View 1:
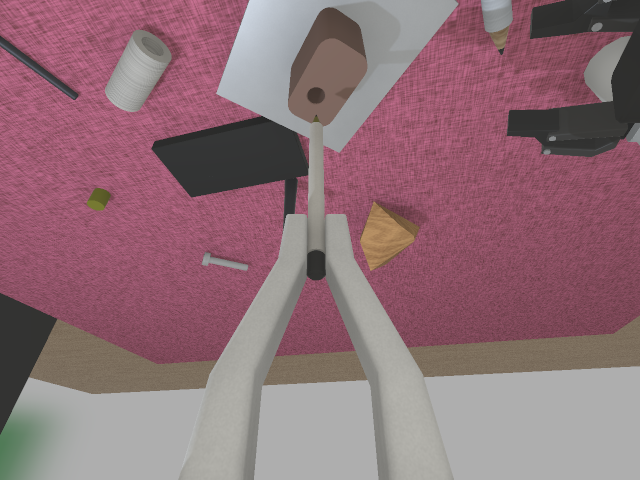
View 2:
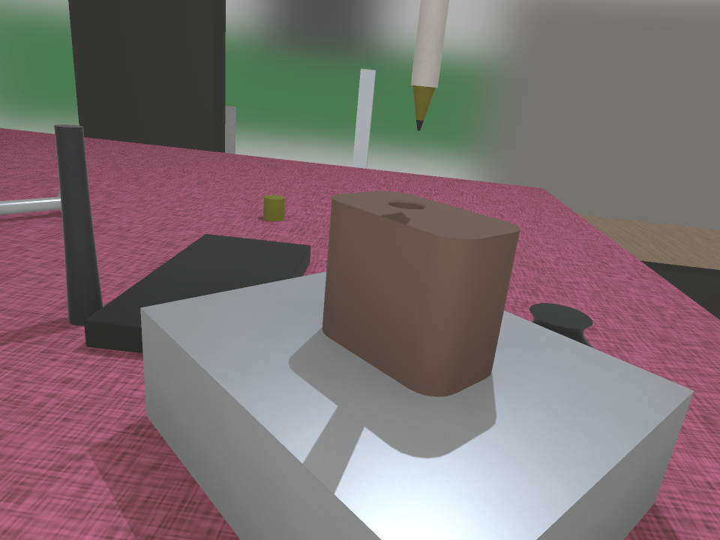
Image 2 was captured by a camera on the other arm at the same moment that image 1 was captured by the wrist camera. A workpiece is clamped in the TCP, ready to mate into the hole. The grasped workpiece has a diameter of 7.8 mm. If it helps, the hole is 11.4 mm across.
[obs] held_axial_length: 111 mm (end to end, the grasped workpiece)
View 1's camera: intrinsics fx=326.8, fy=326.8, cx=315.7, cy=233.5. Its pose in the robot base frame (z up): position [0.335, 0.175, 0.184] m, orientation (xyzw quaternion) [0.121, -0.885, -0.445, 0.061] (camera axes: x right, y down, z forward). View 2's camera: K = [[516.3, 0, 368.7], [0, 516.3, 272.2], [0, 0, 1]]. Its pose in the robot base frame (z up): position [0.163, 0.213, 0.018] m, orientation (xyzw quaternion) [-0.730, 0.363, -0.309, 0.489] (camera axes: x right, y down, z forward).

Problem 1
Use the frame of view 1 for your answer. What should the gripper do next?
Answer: It's lined up and straight, so slide it straight in.
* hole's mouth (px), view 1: (316, 96)
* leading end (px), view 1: (316, 115)
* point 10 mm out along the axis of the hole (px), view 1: (316, 104)
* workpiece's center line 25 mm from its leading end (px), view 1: (316, 141)
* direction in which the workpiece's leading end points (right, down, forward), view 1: [0.00, -0.80, 0.60]
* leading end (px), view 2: (418, 130)
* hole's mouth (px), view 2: (406, 204)
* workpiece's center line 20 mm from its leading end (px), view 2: (427, 58)
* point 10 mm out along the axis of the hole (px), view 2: (410, 172)
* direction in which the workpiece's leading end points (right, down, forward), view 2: [-0.10, 0.94, 0.33]
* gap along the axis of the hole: 22.4 mm
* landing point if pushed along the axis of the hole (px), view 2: (409, 205)
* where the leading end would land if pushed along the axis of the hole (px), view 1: (316, 94)

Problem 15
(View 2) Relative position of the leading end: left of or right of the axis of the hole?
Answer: right

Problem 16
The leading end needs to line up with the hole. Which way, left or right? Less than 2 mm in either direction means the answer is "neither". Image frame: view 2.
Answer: neither
